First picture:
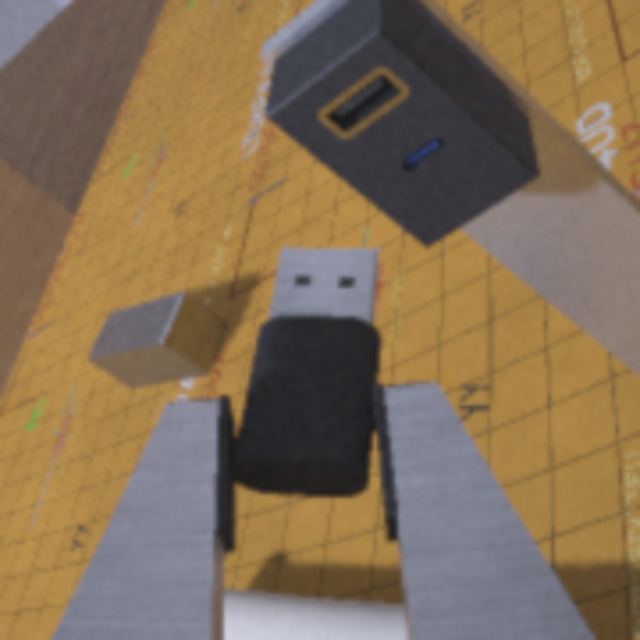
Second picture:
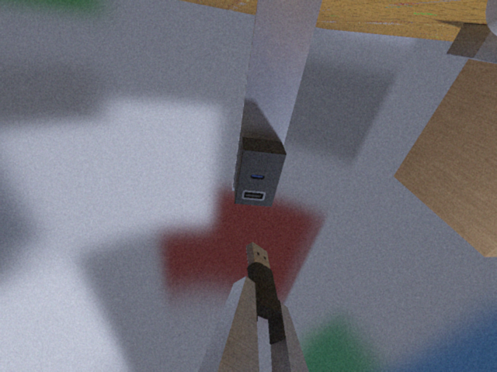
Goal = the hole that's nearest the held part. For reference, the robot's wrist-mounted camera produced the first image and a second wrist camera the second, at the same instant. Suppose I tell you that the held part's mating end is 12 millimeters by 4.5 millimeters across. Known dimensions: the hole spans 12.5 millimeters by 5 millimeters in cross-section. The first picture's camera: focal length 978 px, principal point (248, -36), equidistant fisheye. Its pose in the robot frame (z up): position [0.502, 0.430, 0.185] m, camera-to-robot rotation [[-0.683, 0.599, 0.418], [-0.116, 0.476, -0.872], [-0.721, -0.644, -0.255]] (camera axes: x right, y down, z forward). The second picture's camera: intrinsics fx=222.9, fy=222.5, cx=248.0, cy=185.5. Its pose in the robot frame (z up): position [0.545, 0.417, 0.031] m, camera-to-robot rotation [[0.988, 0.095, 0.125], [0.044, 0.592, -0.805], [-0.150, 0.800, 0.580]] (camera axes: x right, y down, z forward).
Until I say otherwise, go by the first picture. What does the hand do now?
Swing the held part's rear end 2.4° to the right and 2.2° nearer to the camera, pivoting on its tip. Twist it 40.2° anticlockwise, as seen from its rear end. Shift the held part 3 mm to the right and 3 mm further from the camera. Then push it straight in.
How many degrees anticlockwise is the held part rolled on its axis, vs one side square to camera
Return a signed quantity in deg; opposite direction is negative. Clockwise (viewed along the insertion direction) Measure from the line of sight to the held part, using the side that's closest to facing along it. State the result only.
+8.4
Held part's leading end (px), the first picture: (330, 259)
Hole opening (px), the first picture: (363, 103)
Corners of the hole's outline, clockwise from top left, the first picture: (324, 115), (381, 72), (403, 91), (345, 133)
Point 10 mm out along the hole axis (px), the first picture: (361, 143)
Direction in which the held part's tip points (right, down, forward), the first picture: [0.16, -0.51, 0.85]
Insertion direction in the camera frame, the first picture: [0.12, -0.48, 0.87]
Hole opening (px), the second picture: (253, 195)
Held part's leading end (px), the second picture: (256, 248)
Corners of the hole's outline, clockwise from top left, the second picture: (244, 191), (263, 193), (262, 199), (243, 197)
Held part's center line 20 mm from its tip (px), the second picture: (262, 285)
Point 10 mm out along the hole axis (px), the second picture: (254, 205)
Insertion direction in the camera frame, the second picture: [-0.04, -0.59, 0.80]
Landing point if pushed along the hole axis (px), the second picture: (252, 201)
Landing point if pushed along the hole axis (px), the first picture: (342, 84)
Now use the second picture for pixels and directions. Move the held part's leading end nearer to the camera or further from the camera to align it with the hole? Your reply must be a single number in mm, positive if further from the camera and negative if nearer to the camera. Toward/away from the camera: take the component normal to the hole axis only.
-5
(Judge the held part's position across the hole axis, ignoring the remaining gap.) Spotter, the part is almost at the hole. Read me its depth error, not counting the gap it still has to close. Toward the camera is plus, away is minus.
-5 mm
